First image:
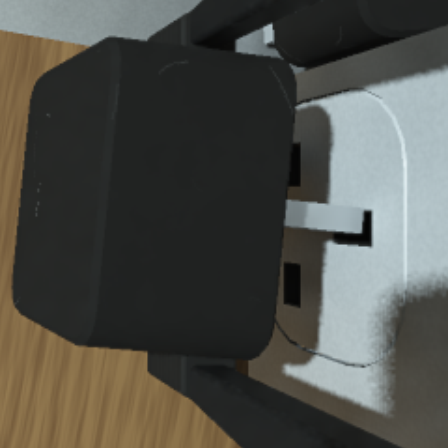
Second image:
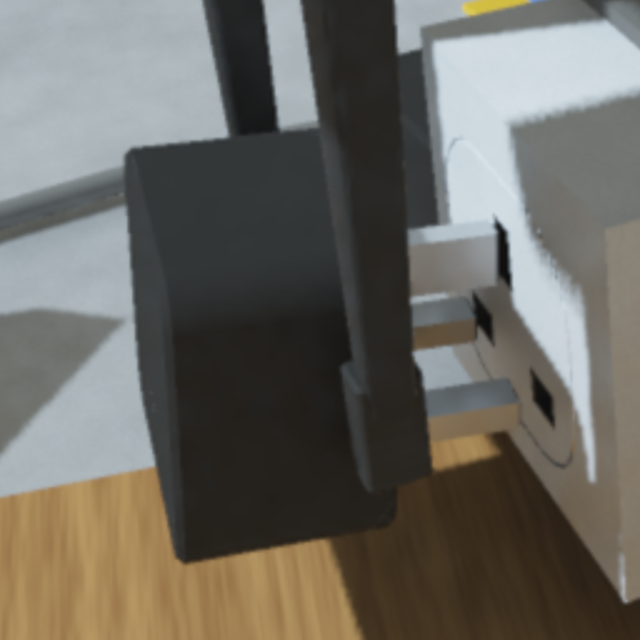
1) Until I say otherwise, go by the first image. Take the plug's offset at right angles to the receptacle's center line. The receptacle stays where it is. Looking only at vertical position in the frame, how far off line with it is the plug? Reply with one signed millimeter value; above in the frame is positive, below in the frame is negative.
+1 mm
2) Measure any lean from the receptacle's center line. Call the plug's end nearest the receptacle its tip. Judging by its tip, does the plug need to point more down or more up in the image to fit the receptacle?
up
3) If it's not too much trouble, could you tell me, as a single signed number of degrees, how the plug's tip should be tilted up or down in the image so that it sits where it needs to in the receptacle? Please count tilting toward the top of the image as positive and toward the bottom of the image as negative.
+6°
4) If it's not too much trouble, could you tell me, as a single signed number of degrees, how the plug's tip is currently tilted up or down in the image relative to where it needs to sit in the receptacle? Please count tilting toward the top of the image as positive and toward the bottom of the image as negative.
-6°
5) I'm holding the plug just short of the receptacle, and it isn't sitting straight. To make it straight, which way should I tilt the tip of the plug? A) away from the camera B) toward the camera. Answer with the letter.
B
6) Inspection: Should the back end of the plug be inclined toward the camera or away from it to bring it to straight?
The back end should be inclined 6° away from the camera.
